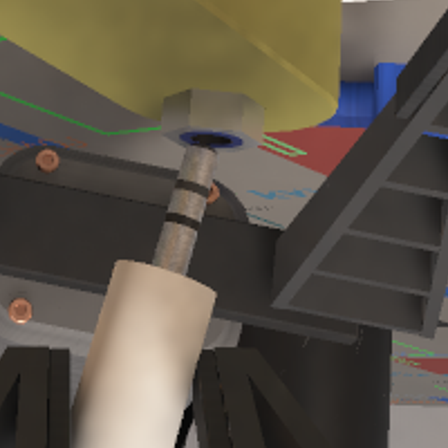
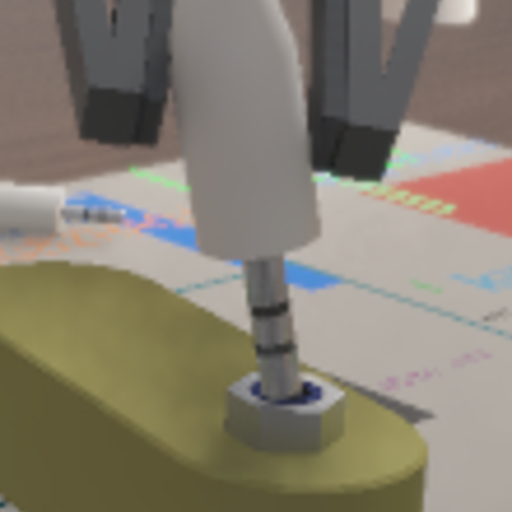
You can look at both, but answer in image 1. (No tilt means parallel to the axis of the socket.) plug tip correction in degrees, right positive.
-12

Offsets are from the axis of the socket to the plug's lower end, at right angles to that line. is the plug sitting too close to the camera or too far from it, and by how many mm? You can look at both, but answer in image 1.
too far from the camera, 2 mm

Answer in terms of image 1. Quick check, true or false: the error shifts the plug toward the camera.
False

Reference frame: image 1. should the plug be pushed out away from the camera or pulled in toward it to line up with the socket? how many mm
pulled in toward the camera, 2 mm

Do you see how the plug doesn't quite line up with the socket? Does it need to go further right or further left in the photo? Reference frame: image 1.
It needs to go further right.

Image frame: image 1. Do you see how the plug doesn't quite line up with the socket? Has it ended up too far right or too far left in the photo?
It's ended up too far left.

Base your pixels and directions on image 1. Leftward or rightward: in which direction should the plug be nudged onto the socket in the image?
Rightward
